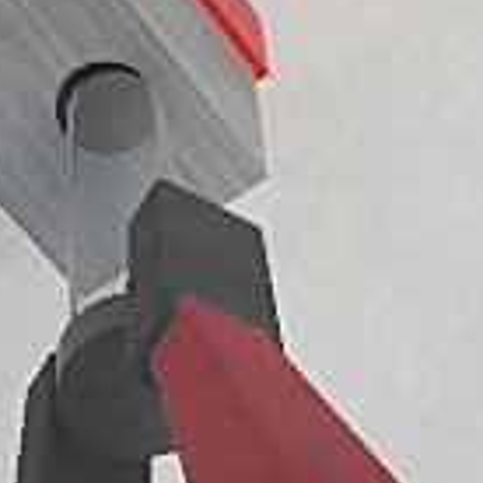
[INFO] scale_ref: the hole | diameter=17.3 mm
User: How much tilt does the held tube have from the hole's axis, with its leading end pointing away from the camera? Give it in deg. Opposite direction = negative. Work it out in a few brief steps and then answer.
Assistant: Leading end at (114, 114)
50 mm back along its center line: (129, 268)
If it were straight, that would be at (92, 248)
The difference has a component of 14.9 px farther from the camera
At about 6.6 px/mm, that's 14.9 / 6.6 = 2.3 mm
Its back end leans asin(2.3 / 50) = 3° that way, so its leading end points closer to the camera
Final answer: -3
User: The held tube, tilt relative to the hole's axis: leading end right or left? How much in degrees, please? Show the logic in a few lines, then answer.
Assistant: Leading end at (114, 114)
50 mm back along its center line: (129, 268)
If it were straight, that would be at (92, 248)
The difference has a component of 39.8 px right
At about 7.45 px/mm, that's 39.8 / 7.45 = 5.3 mm
Its back end leans asin(5.3 / 50) = 6° that way, so its leading end points left
Final answer: Left, 6°
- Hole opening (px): (105, 108)
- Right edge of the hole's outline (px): (155, 117)
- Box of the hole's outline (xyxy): [55, 60, 156, 155]
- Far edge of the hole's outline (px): (97, 154)
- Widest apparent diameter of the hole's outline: 101 px
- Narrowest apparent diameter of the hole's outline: 93 px
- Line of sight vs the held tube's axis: 25°
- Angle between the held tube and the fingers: 4°
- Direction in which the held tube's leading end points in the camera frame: [-0.06, -0.58, 0.81]
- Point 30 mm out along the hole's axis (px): (92, 179)
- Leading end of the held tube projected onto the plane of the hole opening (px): (115, 112)
